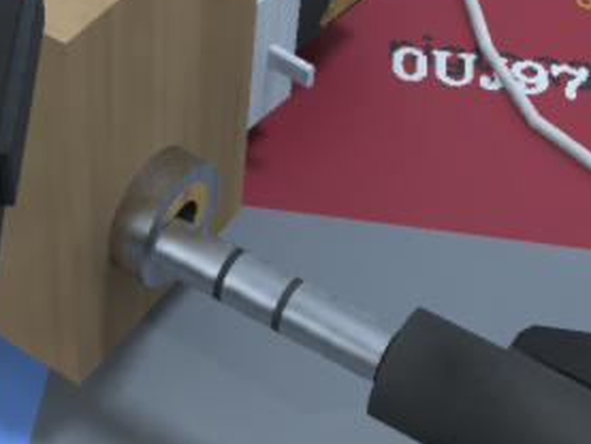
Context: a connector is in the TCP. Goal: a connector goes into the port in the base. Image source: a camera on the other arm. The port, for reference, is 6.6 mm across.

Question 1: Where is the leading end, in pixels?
(161, 239)

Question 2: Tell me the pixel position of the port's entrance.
(181, 225)

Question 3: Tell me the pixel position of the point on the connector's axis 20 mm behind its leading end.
(313, 318)

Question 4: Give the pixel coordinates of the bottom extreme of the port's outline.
(167, 250)

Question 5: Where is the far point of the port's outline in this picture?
(190, 230)

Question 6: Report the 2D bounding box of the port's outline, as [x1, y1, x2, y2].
[165, 200, 197, 250]

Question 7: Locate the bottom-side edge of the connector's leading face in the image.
(152, 256)

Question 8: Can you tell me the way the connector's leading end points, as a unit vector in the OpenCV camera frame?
[-0.83, -0.38, 0.41]

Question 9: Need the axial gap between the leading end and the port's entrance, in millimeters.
0.2

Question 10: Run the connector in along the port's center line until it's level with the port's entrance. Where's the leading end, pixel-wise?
(160, 238)

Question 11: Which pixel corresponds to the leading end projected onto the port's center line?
(182, 226)

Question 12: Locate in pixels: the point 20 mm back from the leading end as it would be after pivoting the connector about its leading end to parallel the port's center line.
(310, 321)

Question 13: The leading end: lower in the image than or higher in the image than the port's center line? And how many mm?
2.5 mm lower

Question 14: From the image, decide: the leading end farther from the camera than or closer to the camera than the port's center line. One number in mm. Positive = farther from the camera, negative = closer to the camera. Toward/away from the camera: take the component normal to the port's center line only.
-3.9

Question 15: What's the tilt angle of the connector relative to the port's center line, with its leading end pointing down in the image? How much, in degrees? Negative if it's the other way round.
1

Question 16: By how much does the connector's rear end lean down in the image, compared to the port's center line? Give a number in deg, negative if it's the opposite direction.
-1
